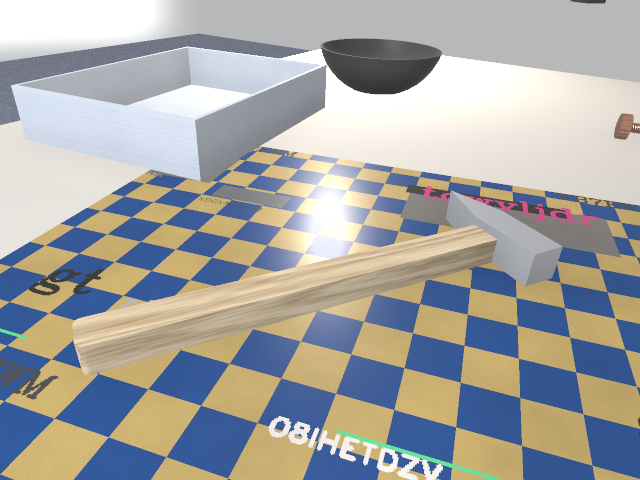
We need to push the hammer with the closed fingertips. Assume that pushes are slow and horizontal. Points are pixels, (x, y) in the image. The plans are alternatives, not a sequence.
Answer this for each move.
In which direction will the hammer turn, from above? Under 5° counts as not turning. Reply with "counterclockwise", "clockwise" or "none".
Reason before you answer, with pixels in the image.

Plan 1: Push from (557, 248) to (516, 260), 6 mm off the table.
Center of mass: (476, 244)
Looking along the push, its line passes 19 mm left of the center of mass.
Pushing on the left turns it clockwise.
Answer: clockwise

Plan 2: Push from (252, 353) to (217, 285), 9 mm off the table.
Center of mass: (476, 244)
Looking along the push, its line passes 169 mm left of the center of mass.
Pushing on the left turns it clockwise.
Answer: clockwise

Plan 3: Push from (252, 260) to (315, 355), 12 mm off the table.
Center of mass: (476, 244)
Looking along the push, its line passes 143 mm right of the center of mass.
Pushing on the right turns it counterclockwise.
Answer: counterclockwise

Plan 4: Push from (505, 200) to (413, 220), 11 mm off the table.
Center of mass: (476, 244)
Looking along the push, its line passes 46 mm right of the center of mass.
Pushing on the right turns it counterclockwise.
Answer: counterclockwise

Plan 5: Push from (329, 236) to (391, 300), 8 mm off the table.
Center of mass: (476, 244)
Looking along the push, its line passes 83 mm right of the center of mass.
Pushing on the right turns it counterclockwise.
Answer: counterclockwise

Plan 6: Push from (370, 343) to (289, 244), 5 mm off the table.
Center of mass: (476, 244)
Looking along the push, its line passes 111 mm left of the center of mass.
Pushing on the left turns it clockwise.
Answer: clockwise
